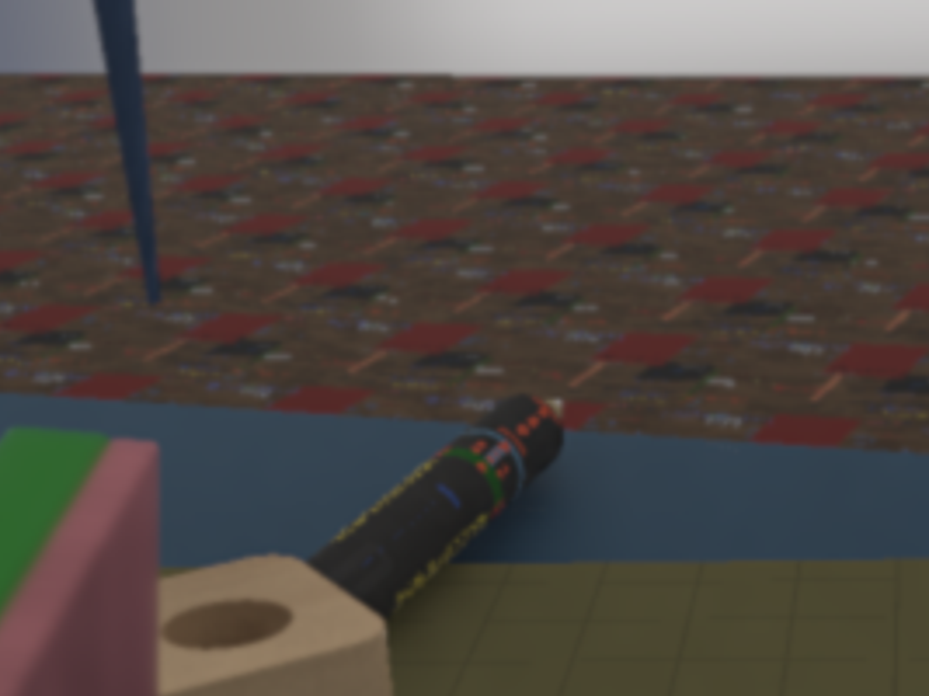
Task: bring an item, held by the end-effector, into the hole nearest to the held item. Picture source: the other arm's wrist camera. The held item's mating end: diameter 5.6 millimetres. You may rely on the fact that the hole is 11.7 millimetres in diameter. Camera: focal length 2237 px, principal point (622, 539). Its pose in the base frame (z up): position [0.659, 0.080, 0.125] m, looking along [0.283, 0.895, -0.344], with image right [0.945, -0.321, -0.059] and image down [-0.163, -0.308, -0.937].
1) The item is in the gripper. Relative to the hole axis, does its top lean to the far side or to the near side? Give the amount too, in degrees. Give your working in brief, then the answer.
If it were straight, the item would be seen about 77° from end-on
It's seen about 77° from end-on
Its top leans 77 - 77 = 0°
Answer: 0°

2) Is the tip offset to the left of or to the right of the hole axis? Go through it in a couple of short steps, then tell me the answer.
Tip at (154, 302), hole at (227, 623)
Gap along the axis ≈ 29.2 mm
Pushed straight in, it lands at (197, 621)
Its miss has a component of 29.0 px left
Scale that way ≈ 11.46 px/mm
Offset = 29.0 / 11.46 = 2.5 mm
Answer: Left

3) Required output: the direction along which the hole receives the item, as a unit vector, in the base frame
[0.00, 0.00, -1.00]

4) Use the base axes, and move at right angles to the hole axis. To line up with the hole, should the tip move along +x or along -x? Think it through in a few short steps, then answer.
Move right ≈ 2.5 mm, along [0.99, -0.11, 0.00]
Move to the far side ≈ -1.6 mm, along [0.11, 0.99, 0.00]
x: 2.5 × 0.99 + -1.6 × 0.11 = 2.3 mm
Answer: +x

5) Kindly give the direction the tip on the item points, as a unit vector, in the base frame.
[0.00, 0.00, -1.00]

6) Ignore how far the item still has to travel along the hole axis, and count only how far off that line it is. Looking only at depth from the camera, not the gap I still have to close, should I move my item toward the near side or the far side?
Toward the near side.
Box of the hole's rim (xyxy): [160, 599, 293, 649]
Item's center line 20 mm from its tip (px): (122, 63)
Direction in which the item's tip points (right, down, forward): [0.06, 0.94, 0.34]
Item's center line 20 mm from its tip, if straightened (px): (122, 63)
